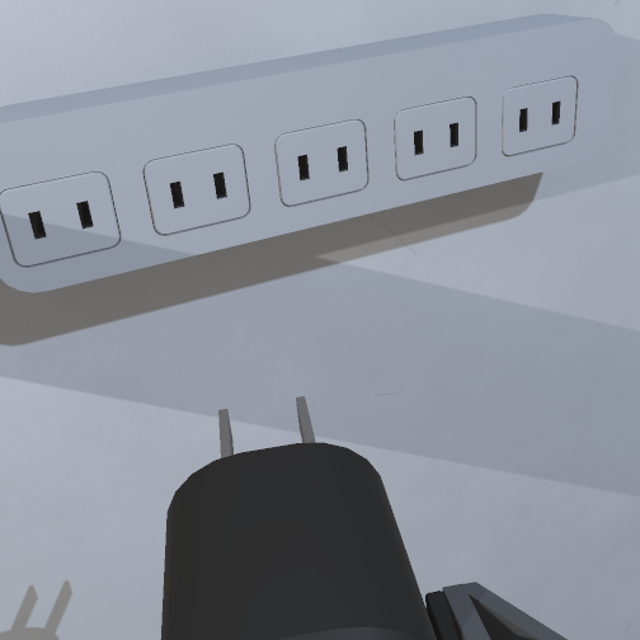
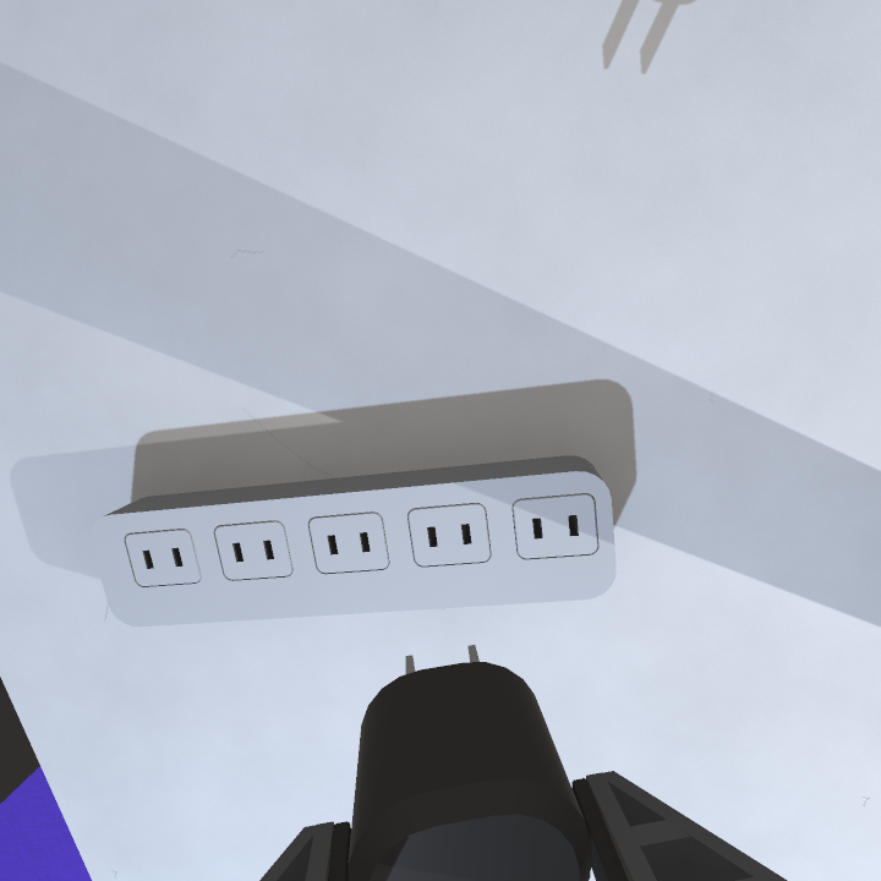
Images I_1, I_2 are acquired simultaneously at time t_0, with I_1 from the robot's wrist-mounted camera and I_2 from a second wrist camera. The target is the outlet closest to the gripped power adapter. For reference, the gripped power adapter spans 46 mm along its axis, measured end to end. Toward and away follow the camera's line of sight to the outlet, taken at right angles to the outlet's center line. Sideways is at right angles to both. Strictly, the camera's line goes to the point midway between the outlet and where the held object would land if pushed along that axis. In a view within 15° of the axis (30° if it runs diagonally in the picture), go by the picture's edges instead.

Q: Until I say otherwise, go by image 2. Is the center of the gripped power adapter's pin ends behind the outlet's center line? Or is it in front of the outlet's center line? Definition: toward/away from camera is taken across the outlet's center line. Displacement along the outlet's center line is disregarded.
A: in front
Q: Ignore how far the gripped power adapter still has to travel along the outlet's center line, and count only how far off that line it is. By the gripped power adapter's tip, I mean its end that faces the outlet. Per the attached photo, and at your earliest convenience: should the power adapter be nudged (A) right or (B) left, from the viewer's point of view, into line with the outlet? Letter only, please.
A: B
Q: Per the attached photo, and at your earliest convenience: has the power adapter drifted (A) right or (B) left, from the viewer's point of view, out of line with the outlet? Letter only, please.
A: A
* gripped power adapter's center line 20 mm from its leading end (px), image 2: (452, 733)
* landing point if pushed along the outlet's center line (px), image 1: (175, 221)
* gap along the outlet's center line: 88.0 mm
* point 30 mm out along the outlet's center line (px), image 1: (223, 229)
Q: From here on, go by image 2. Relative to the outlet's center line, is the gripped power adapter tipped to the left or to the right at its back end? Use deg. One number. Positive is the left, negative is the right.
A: -10
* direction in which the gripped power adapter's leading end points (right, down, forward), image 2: [-0.08, -0.17, 0.98]
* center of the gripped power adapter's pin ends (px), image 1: (263, 416)
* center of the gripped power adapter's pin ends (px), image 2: (442, 663)
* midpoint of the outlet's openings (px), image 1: (198, 190)
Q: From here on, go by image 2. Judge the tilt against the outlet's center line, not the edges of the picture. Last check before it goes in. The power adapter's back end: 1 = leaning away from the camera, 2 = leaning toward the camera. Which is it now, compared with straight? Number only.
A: 2
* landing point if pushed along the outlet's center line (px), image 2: (468, 513)
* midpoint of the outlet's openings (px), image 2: (449, 535)
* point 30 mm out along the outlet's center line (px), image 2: (440, 572)
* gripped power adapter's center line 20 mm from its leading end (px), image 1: (278, 519)
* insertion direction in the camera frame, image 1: [-0.29, -0.31, 0.90]
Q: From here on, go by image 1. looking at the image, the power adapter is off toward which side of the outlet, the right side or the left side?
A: the left side
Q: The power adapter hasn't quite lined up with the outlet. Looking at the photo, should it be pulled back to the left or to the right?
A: It should be pulled back to the right.
